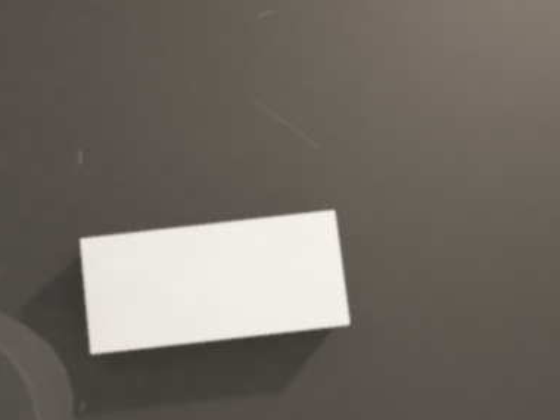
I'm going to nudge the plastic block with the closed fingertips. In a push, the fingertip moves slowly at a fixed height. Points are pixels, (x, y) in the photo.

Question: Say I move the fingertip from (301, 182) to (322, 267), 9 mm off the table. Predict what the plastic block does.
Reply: It slides, and turns clockwise by about 20° (seen from above).
